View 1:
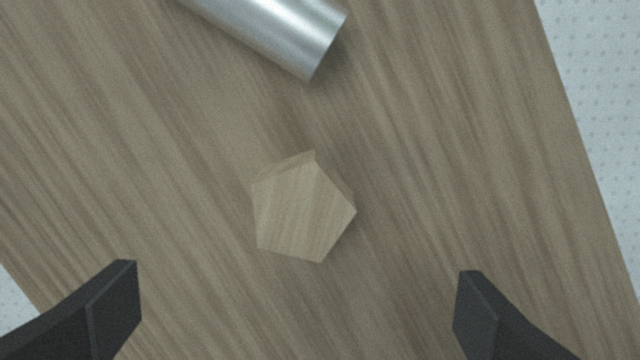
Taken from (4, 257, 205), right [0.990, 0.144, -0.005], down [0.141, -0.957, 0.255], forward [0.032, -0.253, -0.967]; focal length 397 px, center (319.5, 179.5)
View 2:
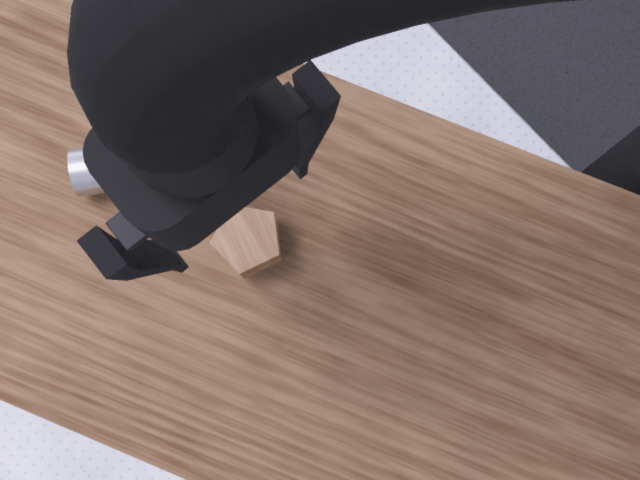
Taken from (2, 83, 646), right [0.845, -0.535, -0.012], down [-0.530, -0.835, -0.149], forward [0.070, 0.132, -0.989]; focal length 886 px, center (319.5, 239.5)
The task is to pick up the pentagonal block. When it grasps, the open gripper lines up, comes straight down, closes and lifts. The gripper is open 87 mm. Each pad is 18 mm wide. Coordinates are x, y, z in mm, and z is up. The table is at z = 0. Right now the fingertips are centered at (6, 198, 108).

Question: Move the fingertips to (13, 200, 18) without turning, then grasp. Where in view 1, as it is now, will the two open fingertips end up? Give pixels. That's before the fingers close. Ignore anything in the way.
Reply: (234, 191) and (411, 197)

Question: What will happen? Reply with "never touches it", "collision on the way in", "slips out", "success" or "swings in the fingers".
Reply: success

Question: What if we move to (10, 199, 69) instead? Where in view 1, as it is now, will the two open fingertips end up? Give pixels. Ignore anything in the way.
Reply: (197, 233) and (433, 240)
